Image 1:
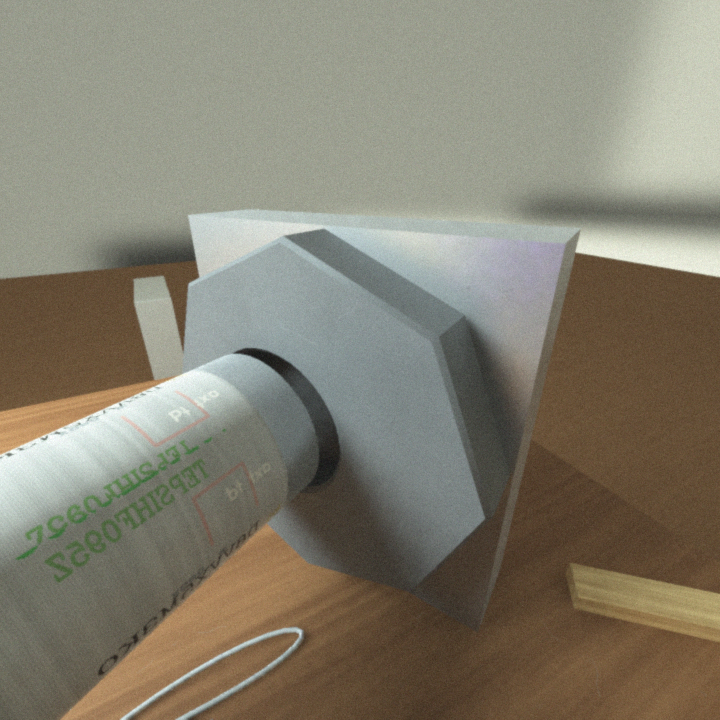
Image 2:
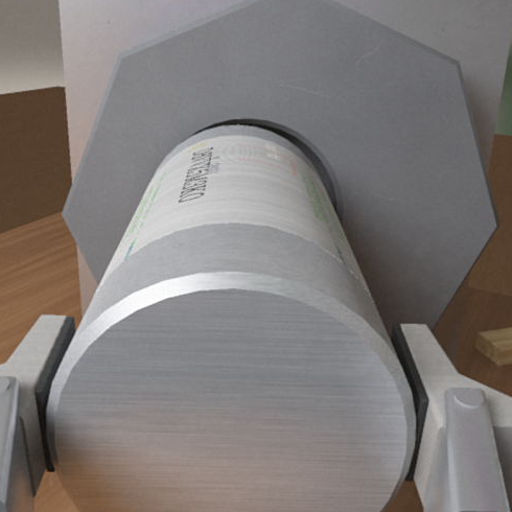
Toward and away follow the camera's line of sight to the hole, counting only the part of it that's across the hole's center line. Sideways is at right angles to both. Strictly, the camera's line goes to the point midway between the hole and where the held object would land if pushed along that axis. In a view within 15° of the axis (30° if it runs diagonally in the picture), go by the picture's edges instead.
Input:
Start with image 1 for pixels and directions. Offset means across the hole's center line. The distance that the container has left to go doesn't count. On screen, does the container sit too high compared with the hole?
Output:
Yes
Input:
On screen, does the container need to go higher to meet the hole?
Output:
No
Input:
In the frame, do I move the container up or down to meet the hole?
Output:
down
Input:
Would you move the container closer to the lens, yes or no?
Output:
Yes
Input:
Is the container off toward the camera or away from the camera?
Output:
away from the camera
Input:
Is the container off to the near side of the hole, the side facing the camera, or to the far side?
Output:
far
